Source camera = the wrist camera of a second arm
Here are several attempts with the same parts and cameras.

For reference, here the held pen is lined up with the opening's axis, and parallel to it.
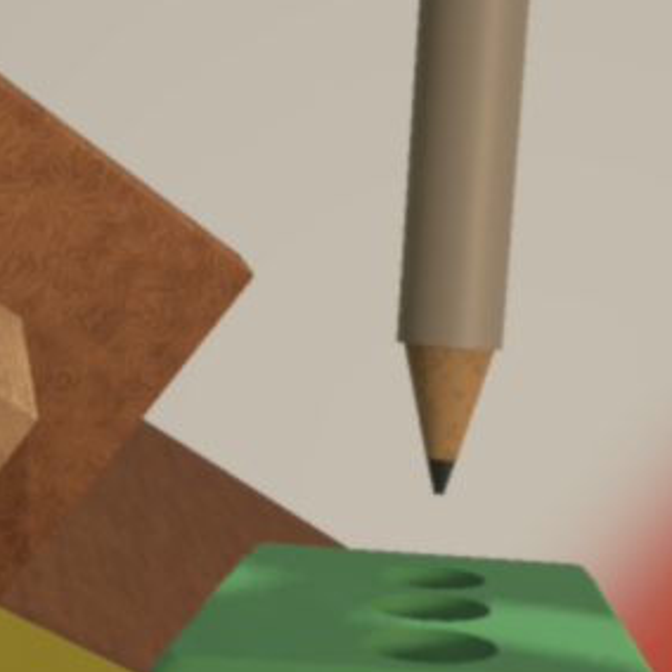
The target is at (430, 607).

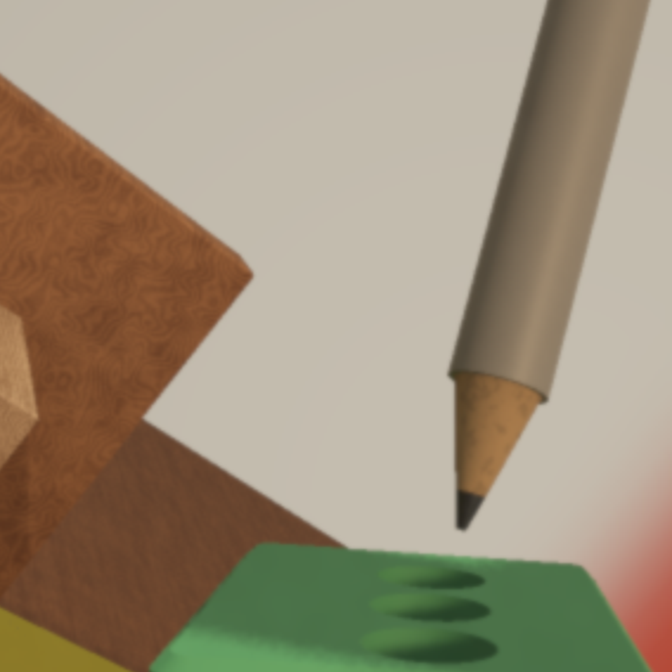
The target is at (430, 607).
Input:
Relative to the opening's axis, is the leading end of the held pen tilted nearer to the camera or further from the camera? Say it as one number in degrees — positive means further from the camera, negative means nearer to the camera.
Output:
-14
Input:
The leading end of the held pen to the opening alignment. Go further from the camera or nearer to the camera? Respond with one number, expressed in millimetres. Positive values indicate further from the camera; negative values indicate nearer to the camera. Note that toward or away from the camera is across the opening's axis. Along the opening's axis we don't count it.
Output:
+2.6
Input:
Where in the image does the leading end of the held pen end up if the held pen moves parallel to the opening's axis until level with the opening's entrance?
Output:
(454, 614)
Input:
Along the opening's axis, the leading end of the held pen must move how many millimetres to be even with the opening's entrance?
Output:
8.6 mm

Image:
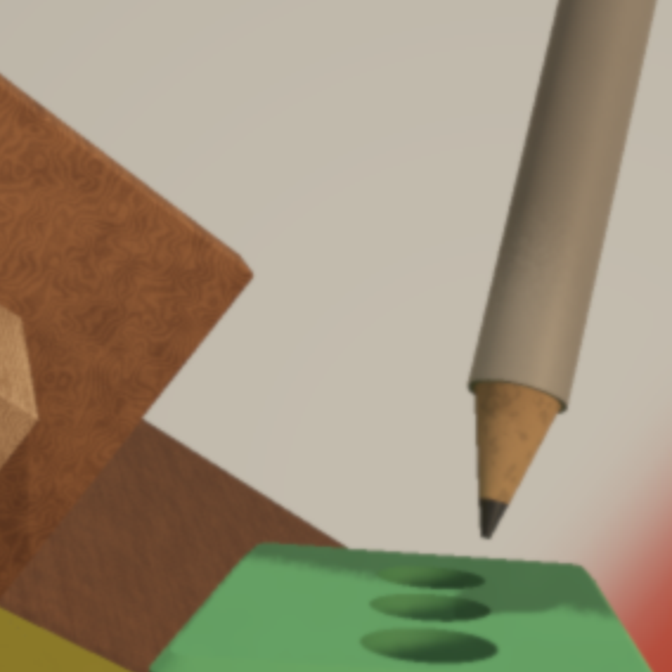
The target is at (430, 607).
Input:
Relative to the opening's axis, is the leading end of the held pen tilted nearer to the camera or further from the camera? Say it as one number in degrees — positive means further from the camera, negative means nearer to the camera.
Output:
-19
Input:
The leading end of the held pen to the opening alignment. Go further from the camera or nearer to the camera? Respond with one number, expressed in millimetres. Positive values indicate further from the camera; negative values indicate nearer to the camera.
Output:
+2.2
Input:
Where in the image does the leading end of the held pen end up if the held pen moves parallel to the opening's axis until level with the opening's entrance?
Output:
(479, 615)
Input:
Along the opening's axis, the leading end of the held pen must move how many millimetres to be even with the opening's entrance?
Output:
7.9 mm

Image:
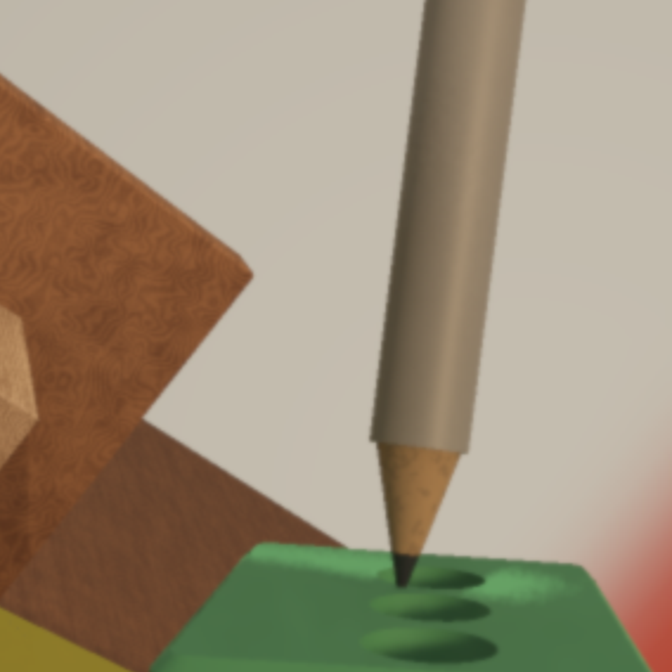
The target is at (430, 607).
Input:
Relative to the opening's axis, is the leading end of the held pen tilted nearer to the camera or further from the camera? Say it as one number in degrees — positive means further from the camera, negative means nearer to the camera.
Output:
-7
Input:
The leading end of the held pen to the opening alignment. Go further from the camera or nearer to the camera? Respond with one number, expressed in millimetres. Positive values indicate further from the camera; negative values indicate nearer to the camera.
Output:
-4.5
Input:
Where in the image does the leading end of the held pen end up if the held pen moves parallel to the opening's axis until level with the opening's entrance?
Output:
(400, 595)
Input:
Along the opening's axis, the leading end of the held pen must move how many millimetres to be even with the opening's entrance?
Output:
0.9 mm

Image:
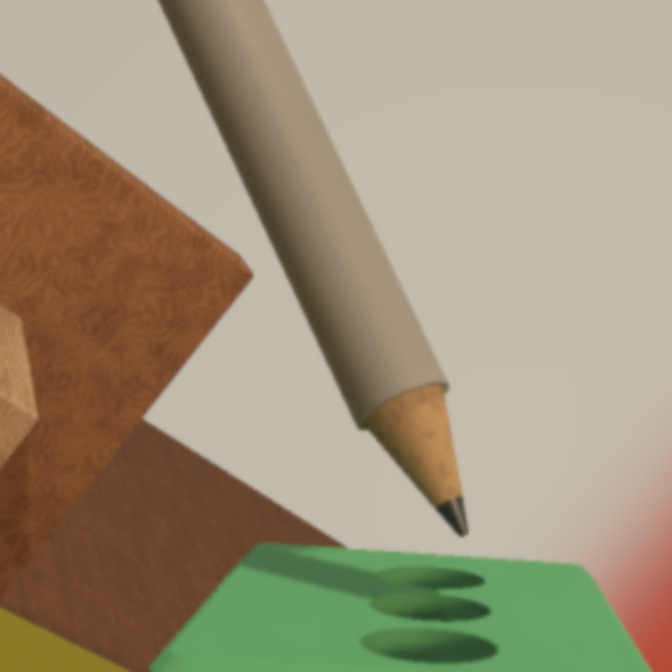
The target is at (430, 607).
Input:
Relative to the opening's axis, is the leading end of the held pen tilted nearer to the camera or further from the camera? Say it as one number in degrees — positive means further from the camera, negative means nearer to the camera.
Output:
-19
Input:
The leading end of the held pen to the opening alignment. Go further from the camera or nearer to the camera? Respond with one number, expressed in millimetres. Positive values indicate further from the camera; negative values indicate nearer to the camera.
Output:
-0.1
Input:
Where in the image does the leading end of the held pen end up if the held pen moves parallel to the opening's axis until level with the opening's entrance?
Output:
(458, 608)
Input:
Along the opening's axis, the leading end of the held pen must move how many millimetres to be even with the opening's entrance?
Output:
7.6 mm

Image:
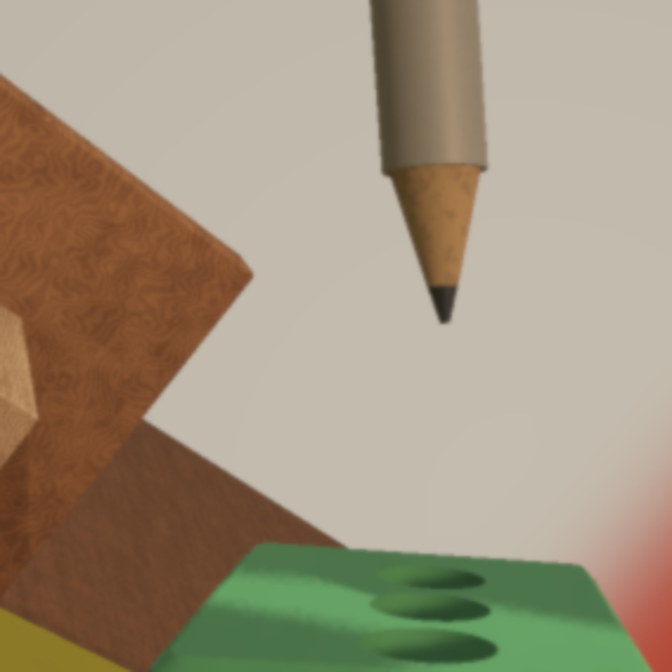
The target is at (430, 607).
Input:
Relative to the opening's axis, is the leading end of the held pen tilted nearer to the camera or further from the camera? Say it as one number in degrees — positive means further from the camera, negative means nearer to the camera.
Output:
-1
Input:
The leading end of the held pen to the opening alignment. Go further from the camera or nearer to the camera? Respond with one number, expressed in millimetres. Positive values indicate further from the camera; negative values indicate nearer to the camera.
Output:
-1.8
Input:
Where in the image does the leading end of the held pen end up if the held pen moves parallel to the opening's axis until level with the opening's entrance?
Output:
(425, 602)
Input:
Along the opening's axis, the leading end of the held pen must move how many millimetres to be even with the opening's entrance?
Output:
28.7 mm

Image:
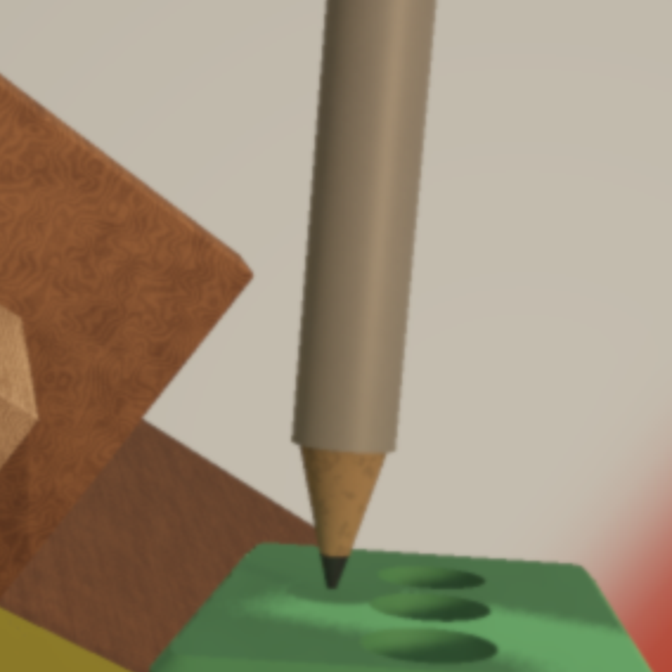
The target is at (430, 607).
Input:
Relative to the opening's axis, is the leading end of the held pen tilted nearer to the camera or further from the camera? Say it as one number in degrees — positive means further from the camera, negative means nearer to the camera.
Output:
+1
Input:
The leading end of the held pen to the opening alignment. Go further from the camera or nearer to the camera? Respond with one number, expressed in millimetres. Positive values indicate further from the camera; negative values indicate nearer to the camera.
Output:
-2.6
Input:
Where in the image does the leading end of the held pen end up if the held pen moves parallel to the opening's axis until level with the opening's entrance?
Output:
(331, 595)
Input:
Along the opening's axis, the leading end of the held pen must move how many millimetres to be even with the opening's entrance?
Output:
0.8 mm
